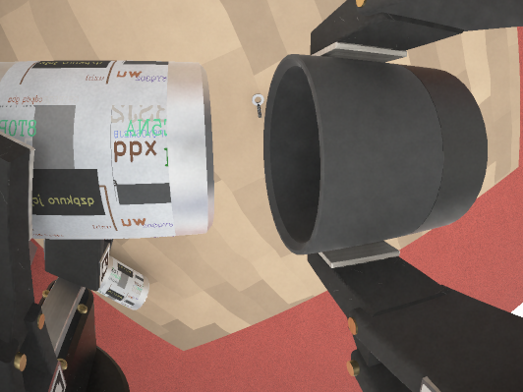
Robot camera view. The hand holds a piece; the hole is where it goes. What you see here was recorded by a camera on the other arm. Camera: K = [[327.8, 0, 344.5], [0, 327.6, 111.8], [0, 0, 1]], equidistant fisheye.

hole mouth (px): (284, 154)
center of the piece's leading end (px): (203, 147)
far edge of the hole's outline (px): (265, 154)
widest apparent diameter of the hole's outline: 178 px
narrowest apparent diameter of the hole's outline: 51 px
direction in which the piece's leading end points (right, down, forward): [0.86, 0.00, 0.51]
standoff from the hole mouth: 24.3 mm
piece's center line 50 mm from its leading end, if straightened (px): (57, 145)
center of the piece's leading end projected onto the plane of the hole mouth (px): (276, 146)

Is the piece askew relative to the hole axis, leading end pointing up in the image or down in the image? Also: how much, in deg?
up, 1°

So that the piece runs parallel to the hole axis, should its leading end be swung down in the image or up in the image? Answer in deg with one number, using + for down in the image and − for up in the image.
1

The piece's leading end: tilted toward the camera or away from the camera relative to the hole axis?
away

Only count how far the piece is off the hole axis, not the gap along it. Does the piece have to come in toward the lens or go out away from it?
in

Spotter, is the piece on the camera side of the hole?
No

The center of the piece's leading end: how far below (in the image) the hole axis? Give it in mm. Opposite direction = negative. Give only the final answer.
-2.6

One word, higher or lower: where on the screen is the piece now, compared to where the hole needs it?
higher
